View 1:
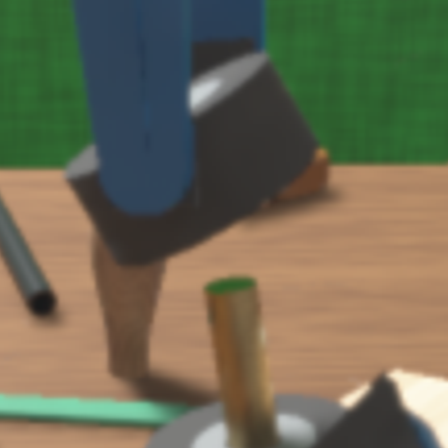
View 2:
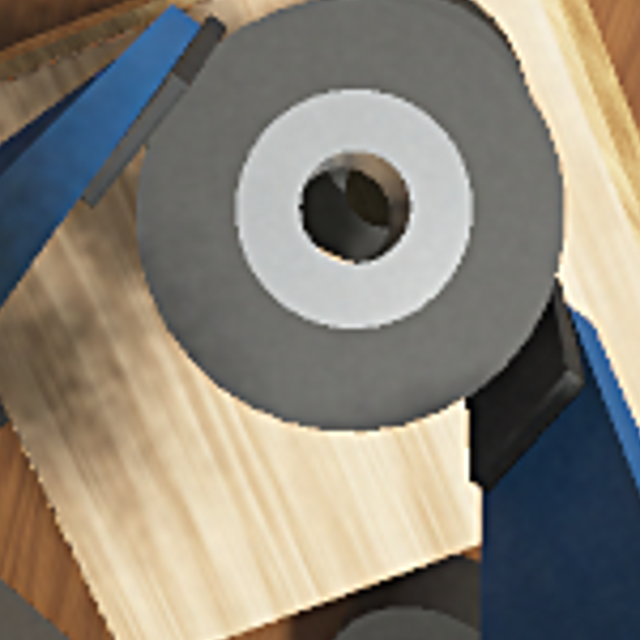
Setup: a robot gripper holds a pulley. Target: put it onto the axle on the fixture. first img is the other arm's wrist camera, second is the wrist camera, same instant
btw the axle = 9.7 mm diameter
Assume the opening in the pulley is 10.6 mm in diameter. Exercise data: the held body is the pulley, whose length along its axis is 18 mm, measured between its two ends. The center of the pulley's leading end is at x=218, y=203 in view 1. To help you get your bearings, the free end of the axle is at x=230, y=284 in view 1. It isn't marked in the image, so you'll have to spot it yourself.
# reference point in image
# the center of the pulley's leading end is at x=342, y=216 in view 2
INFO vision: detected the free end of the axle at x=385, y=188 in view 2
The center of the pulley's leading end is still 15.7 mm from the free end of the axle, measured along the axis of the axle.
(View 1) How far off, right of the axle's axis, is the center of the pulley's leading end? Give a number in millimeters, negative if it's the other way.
+0.1

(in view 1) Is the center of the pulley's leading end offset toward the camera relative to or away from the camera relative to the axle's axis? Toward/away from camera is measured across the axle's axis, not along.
toward

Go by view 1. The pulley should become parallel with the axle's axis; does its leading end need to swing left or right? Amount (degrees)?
left, 22°

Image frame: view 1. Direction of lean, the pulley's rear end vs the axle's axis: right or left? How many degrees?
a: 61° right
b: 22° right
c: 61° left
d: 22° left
d
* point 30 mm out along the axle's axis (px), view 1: x=204, y=119
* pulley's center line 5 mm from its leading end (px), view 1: x=204, y=179
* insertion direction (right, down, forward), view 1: [0.15, 0.98, 0.08]
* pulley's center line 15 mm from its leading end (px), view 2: x=353, y=208
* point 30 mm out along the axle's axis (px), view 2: x=374, y=275
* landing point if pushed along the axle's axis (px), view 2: x=351, y=176
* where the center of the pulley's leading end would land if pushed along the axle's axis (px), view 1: x=232, y=291

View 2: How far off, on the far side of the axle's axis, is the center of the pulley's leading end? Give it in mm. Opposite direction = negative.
-0.7

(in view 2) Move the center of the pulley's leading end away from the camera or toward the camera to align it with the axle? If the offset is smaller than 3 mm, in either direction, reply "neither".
neither
